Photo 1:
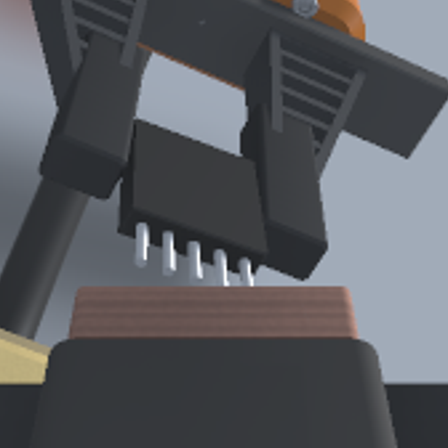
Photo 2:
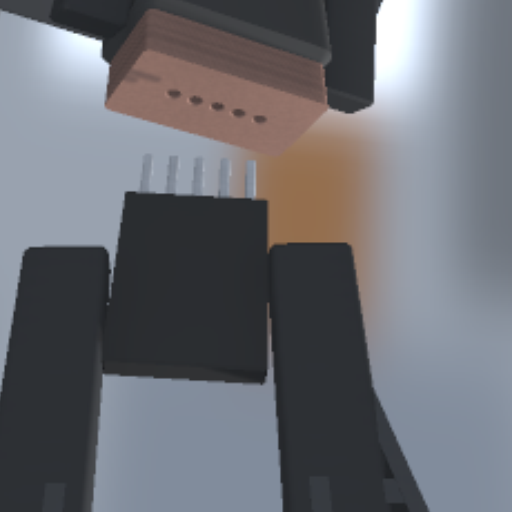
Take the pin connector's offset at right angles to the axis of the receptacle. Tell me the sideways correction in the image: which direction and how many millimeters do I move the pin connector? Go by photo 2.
Right, 2.3 mm

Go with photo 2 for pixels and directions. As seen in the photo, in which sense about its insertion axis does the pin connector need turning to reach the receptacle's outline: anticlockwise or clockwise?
clockwise

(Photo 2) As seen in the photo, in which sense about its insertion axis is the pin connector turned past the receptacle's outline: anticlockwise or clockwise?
anticlockwise

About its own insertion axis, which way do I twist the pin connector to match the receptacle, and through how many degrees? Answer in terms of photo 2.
Clockwise, through 25.9 degrees.

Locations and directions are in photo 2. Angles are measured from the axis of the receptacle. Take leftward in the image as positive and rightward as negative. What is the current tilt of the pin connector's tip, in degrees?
-3.0°
